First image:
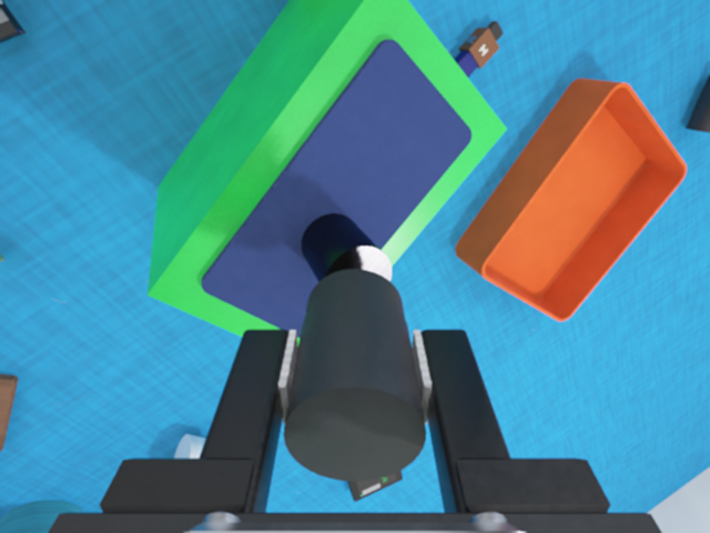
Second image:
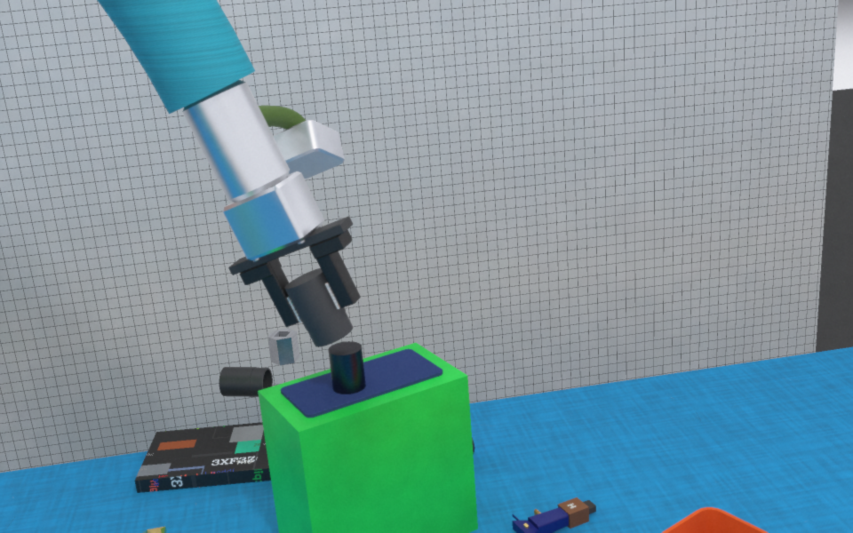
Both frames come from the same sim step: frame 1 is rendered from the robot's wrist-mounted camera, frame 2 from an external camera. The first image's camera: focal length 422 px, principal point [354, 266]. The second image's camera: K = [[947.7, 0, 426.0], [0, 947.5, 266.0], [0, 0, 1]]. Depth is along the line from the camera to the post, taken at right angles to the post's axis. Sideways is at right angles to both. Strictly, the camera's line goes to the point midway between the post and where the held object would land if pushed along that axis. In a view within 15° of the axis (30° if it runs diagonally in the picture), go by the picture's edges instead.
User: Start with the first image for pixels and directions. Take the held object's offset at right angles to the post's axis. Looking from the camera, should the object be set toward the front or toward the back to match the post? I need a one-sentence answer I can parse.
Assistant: It should be set toward the front.
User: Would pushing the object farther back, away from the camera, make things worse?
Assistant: Yes
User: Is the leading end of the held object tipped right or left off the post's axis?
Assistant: Right
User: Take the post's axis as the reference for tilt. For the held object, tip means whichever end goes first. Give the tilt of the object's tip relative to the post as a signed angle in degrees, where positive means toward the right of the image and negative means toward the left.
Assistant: +18.7°
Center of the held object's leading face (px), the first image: [354, 309]
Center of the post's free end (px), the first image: [358, 279]
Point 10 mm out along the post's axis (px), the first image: [371, 296]
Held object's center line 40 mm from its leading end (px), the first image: [354, 428]
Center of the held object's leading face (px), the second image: [334, 336]
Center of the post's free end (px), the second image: [344, 348]
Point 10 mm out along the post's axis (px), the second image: [343, 333]
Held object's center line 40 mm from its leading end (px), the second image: [306, 281]
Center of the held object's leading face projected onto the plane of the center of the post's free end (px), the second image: [335, 350]
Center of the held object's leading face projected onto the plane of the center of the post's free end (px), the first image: [343, 292]
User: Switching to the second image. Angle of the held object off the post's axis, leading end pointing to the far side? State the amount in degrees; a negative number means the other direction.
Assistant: -7.5
